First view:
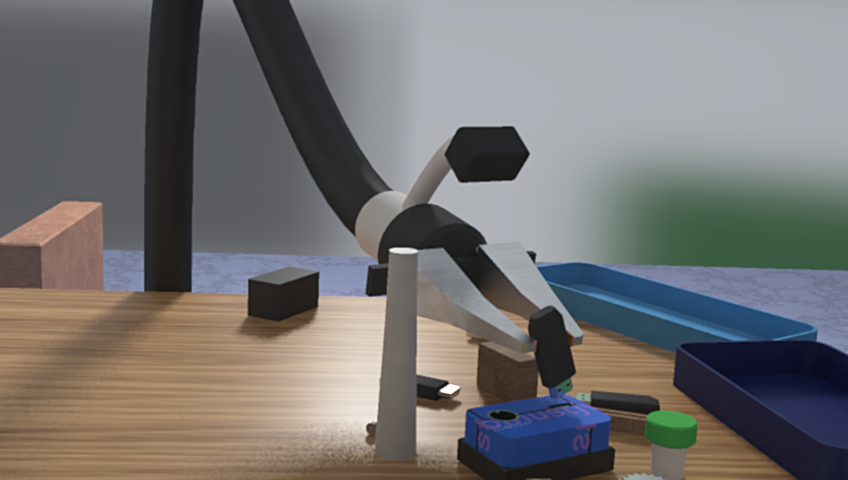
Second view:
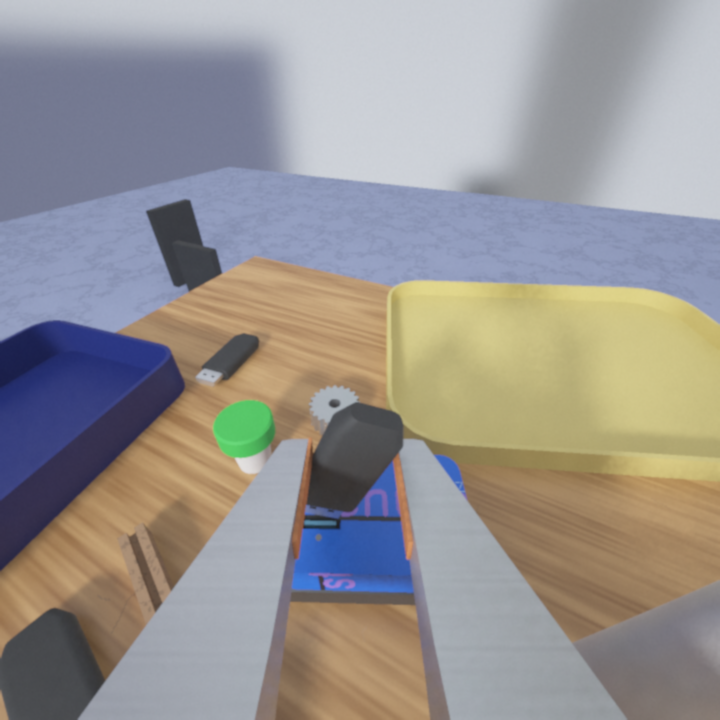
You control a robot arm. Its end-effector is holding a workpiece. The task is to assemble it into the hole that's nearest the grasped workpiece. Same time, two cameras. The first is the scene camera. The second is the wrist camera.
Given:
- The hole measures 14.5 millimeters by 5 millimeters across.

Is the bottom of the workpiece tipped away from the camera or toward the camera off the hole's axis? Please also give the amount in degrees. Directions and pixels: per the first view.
Away, 14°
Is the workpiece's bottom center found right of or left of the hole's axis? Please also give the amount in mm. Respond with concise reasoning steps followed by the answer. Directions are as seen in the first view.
Bottom at (562, 392), hole at (560, 405)
Gap along the axis ≈ 7.6 mm
Pushed straight in, it lands at (561, 406)
Its miss has a component of 1.3 px right
Scale that way ≈ 1.87 px/mm
Offset = 1.3 / 1.87 = 0.7 mm
Answer: Right, 0.7 mm
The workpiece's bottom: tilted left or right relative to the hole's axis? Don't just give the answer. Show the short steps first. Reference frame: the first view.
Bottom at (562, 392)
50 mm back along its center line: (542, 312)
If it were straight, that would be at (569, 302)
The difference has a component of 25.9 px left
At about 1.93 px/mm, that's 25.9 / 1.93 = 13.4 mm
Its top leans asin(13.4 / 50) = 16° that way, so its bottom points right
Answer: Right
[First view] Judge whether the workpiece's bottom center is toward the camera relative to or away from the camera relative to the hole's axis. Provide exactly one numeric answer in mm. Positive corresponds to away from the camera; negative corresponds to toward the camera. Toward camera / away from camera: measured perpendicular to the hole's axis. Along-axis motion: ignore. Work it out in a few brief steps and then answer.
The first view: bottom at (562, 392), hole at (560, 405)
The second view: bottom at (318, 508), hole at (320, 521)
Let g be the gap along the axis, d the offset away from the first view's camera, and s the offset to the right in the first view
s ≈ 0.7 mm
In the first view it looks 6.9 mm out along the axis: 0.94 g + 0.34 d = 6.9
In the second view it looks 0.1 mm across the axis (right is positive): -0.79 d - 0.61 s = 0.1
Solving: g = 7.6 mm, d = -0.7 mm
Answer: -0.7
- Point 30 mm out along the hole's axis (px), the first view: (564, 352)
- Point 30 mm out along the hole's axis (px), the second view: (313, 474)
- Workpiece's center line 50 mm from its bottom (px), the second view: (377, 416)
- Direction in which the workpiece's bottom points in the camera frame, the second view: [-0.35, 0.73, 0.58]
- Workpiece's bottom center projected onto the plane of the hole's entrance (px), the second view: (320, 519)
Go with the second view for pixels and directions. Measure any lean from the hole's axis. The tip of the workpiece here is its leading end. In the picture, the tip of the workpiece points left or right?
left
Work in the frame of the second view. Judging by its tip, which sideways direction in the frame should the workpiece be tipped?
Right
